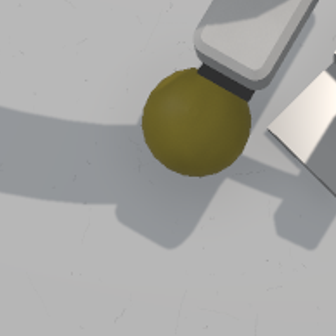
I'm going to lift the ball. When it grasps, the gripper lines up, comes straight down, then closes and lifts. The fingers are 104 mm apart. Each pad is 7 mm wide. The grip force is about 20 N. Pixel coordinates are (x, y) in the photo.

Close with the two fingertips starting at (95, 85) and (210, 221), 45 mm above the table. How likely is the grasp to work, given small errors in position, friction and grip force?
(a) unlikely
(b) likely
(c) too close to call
a
